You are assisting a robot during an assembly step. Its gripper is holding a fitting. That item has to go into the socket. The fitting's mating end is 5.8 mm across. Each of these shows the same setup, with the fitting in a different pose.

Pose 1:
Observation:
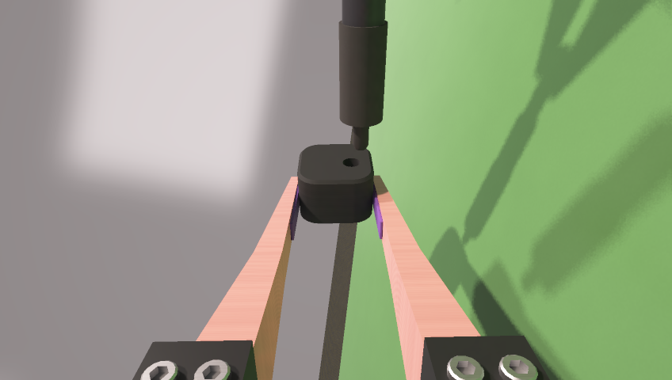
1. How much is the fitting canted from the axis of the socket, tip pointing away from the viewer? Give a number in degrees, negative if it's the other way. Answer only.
0
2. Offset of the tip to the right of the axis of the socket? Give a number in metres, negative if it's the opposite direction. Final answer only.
0.0033
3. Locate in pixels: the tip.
(360, 147)
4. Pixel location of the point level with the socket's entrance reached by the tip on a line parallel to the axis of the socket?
(360, 163)

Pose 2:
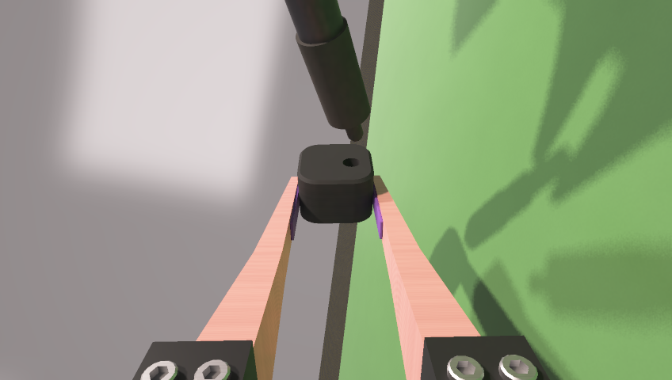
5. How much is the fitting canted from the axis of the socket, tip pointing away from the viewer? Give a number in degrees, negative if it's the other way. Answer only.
19
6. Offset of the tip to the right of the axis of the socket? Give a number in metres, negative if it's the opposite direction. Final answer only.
0.0018
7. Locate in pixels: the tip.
(356, 137)
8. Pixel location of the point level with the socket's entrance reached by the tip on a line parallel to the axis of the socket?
(356, 163)

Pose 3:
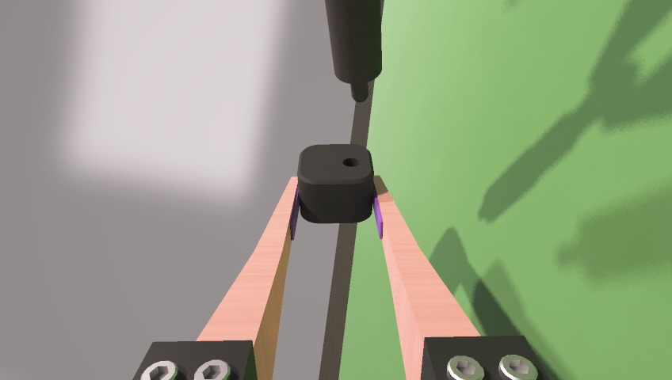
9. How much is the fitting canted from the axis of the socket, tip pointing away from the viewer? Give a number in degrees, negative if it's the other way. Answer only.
19
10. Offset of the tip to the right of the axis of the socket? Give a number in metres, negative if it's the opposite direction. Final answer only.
0.0029
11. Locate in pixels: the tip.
(360, 98)
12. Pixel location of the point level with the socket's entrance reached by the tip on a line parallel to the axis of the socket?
(359, 165)
